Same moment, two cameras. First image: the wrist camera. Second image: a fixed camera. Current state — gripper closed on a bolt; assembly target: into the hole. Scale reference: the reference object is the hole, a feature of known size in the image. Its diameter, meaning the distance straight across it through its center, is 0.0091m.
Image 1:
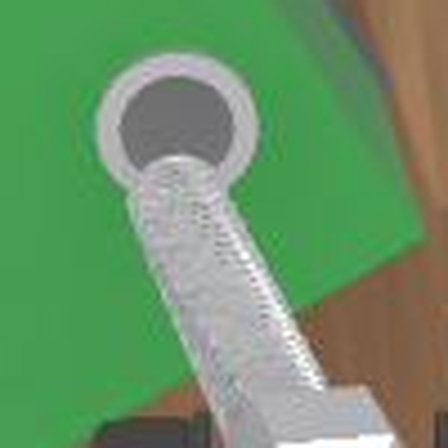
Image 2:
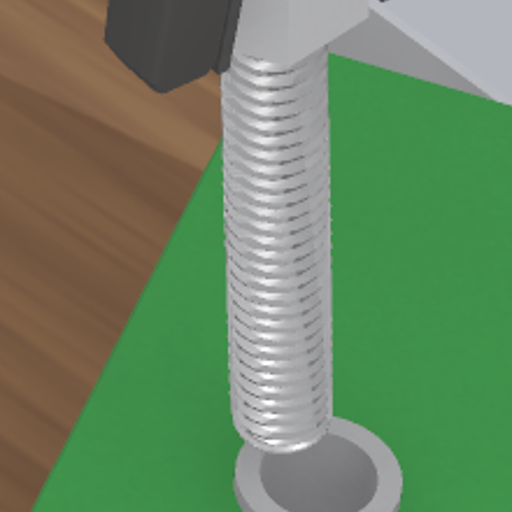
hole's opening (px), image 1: (177, 130)
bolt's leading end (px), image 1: (174, 199)
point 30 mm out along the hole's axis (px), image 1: (195, 280)
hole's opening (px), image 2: (318, 475)
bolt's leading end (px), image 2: (281, 416)
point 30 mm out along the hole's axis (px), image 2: (355, 204)
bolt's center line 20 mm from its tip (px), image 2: (278, 254)
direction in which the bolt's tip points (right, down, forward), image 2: [0.12, 0.66, 0.74]
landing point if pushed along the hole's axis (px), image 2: (279, 433)
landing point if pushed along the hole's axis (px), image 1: (173, 189)
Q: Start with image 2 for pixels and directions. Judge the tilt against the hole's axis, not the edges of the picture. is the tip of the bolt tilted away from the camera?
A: yes
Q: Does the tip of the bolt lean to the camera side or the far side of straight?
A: It leans to the far side, by 6°.
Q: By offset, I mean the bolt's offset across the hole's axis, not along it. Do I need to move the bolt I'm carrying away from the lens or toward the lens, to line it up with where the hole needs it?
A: I need to move it toward the lens.
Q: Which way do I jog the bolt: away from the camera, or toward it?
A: toward
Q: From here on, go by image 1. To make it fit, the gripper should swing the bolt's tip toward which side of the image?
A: Right
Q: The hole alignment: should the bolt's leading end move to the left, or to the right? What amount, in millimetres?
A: 0.8 mm right
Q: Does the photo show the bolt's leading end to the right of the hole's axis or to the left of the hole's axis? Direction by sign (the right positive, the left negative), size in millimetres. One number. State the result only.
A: -0.8
